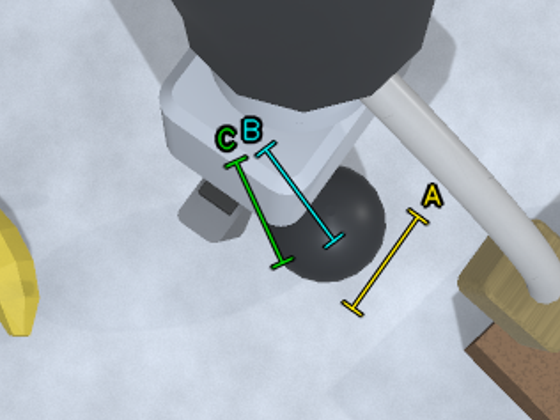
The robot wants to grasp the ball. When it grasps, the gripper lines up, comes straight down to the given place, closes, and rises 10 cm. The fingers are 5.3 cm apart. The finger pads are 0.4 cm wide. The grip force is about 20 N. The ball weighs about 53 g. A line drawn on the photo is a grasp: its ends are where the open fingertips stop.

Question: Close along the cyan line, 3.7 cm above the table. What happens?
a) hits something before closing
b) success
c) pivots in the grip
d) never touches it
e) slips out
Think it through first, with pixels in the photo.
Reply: Open fingertips: [265, 149] and [333, 240]
Way in: a finger hits the ball at [339, 232].
Answer: a
